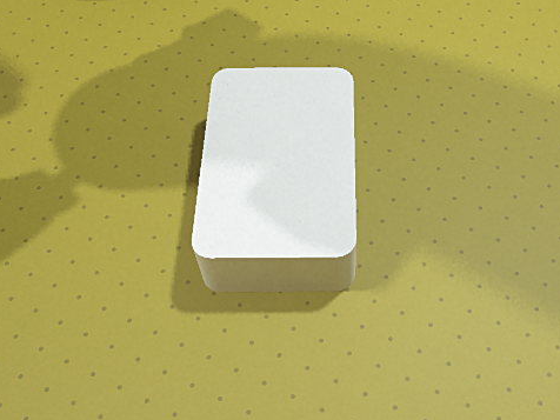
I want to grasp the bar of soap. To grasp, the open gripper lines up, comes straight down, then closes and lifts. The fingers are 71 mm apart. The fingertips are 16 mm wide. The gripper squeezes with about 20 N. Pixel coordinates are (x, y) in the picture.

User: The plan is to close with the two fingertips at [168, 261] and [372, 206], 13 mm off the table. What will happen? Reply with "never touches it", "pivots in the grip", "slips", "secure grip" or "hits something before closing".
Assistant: secure grip
